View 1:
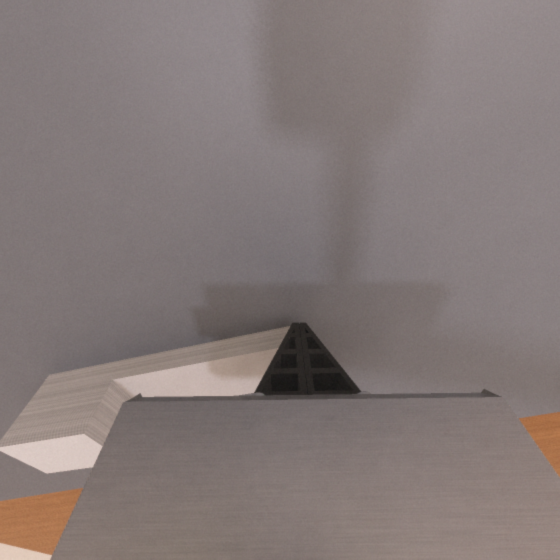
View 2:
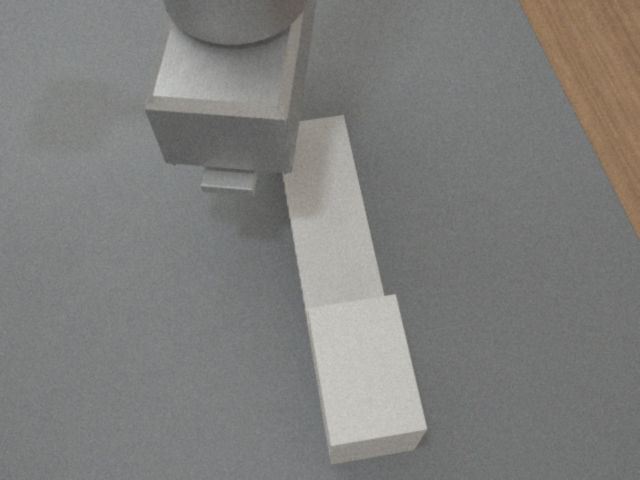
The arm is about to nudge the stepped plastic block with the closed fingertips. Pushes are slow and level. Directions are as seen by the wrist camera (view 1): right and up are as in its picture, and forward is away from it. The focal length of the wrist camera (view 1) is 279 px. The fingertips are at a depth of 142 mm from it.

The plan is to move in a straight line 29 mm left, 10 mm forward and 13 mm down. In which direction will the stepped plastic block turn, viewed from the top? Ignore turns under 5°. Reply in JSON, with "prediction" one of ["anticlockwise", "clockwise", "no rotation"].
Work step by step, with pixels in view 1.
The push goes from (298, 325) to (245, 347).
In view 1, it goes mostly left.
The center of mass is at (138, 397). Projected to the push's height, it's at (142, 387).
The push's line passes through the center of mass.
Pushing left, through the center of mass, slides it with almost no turn.
Answer: {"prediction": "no rotation"}
